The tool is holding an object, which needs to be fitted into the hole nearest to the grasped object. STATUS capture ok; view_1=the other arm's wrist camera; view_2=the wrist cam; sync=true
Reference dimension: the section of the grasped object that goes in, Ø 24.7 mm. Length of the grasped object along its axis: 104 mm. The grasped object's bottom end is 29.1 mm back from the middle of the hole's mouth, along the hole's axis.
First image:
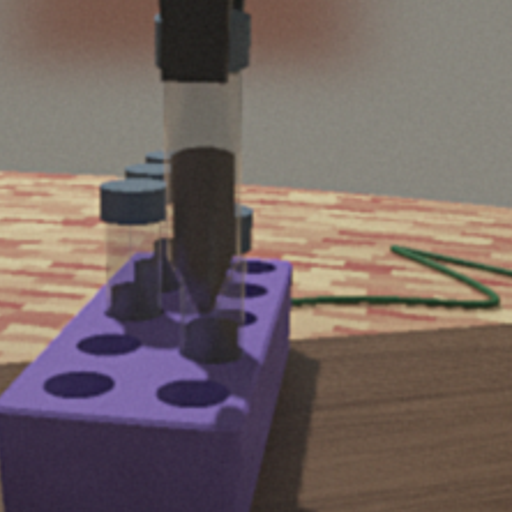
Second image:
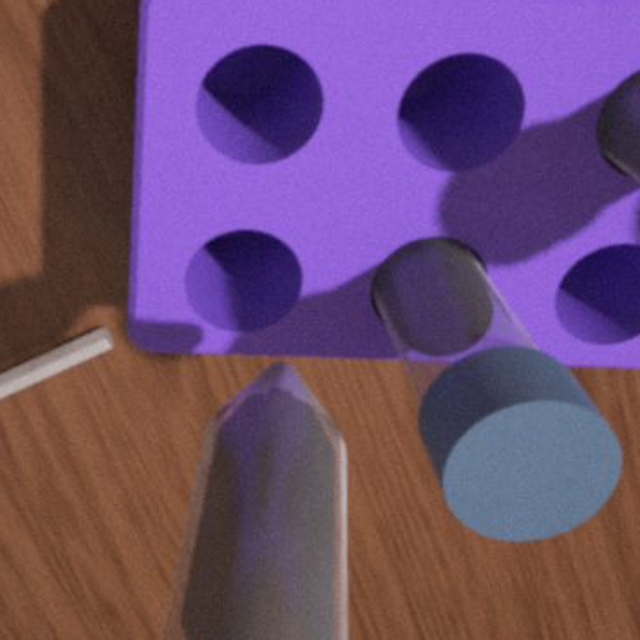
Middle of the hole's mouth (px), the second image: (243, 282)
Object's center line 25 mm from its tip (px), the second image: (273, 463)

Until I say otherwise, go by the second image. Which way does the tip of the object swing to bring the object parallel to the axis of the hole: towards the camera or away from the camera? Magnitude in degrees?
3° towards

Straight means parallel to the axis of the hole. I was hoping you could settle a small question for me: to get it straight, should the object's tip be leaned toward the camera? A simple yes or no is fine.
Yes
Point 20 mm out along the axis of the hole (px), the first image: (193, 340)
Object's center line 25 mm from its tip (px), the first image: (203, 247)

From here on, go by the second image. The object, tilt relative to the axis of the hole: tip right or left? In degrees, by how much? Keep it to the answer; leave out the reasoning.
11° right
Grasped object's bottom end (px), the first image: (204, 311)
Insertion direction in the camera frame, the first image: [-0.05, 0.93, 0.36]
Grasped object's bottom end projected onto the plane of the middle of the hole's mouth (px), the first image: (204, 388)

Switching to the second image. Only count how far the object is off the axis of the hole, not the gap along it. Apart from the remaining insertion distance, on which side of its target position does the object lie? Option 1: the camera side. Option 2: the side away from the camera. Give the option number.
2

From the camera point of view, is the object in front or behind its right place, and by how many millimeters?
Behind, 4 mm
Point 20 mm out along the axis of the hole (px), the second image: (253, 333)
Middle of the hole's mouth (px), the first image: (192, 393)
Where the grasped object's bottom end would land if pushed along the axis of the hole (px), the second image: (264, 295)
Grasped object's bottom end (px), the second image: (282, 374)
